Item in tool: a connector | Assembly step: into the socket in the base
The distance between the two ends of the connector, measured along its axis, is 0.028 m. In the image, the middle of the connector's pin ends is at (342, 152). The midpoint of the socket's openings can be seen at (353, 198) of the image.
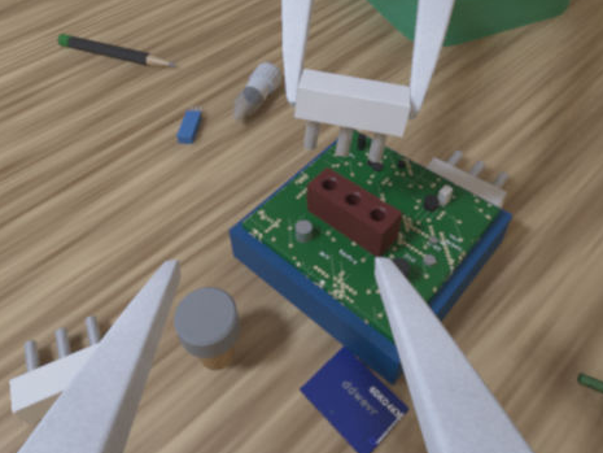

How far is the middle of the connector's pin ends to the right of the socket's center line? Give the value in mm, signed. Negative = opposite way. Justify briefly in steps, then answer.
Lower end at (342, 152), socket at (353, 198)
Gap along the axis ≈ 25.4 mm
Pushed straight in, it lands at (340, 197)
Its miss has a component of 12.8 px to the left
Scale that way ≈ 2.53 px/mm
Offset = 12.8 / 2.53 = 5.1 mm
So: -5.1

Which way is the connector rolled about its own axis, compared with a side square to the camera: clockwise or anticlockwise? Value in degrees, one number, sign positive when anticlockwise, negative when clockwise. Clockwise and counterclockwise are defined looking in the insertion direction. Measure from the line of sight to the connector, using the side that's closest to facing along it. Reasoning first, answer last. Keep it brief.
Across its lower end, its midline runs from (304, 145) to (380, 159)
Square to the camera, that would run from (304, 144) to (380, 159)
So it's rolled about 1° anticlockwise
So: +1

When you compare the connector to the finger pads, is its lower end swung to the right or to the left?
Left

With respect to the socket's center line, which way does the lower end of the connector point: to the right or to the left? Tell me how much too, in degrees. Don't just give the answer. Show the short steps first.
Lower end at (342, 152)
20 mm back along its center line: (351, 106)
If it were straight, that would be at (344, 110)
The difference has a component of 7.1 px to the right
At about 2.94 px/mm, that's 7.1 / 2.94 = 2.4 mm
Its upper end leans asin(2.4 / 20) = 7° that way, so its lower end points to the left
So: 7° left

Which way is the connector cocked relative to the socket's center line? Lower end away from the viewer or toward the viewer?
Toward

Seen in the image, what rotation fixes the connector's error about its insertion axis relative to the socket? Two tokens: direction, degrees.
clockwise 32

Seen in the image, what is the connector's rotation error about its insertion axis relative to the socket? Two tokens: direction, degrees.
anticlockwise 32

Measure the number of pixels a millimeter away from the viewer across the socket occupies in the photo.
1.9
